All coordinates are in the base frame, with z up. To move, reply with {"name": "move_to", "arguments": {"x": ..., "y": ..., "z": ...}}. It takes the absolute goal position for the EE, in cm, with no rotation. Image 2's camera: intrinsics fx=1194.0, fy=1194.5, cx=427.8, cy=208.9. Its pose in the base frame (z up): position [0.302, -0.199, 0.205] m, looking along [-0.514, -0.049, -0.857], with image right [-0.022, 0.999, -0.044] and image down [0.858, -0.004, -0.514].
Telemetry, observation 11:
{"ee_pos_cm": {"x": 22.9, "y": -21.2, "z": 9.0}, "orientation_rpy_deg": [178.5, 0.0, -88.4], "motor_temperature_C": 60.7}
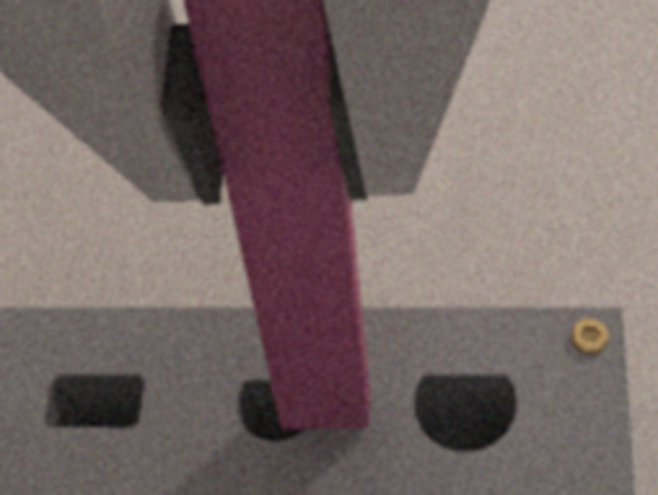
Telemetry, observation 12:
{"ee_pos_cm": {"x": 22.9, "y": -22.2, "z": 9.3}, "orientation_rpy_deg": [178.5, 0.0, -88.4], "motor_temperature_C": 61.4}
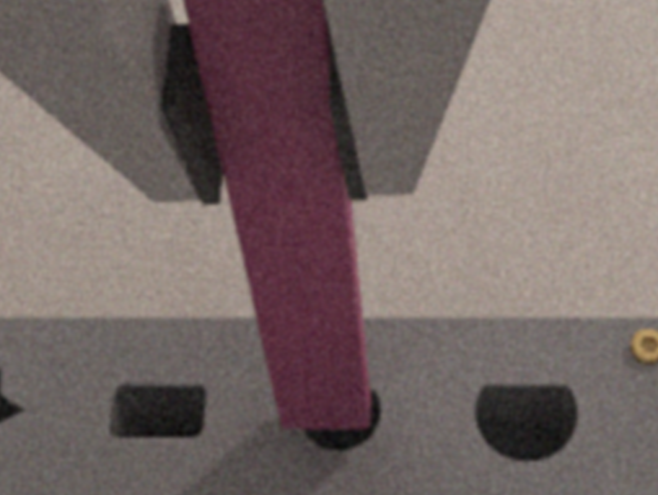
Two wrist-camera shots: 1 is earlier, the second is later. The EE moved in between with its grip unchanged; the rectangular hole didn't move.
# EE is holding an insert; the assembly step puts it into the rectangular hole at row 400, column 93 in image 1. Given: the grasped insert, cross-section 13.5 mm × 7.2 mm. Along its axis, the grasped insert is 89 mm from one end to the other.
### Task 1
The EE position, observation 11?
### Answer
{"x": 22.9, "y": -21.2, "z": 9.0}
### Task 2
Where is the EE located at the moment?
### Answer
{"x": 22.9, "y": -22.2, "z": 9.3}
